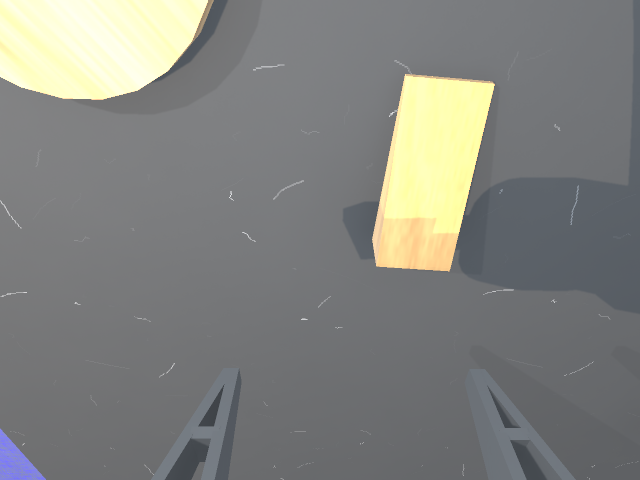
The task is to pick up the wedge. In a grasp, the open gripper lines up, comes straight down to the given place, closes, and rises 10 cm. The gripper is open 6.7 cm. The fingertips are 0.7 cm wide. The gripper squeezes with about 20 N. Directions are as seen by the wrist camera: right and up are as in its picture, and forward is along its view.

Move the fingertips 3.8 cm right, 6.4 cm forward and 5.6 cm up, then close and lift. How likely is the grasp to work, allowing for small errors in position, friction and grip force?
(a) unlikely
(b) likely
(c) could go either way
c

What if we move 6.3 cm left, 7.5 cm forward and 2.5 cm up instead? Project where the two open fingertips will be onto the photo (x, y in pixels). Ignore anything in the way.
(136, 272) and (279, 273)

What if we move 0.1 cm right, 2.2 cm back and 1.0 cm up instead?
(227, 363) and (501, 364)

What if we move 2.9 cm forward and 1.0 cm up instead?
(255, 323) and (439, 324)

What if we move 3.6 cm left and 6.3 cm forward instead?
(186, 330) and (337, 330)
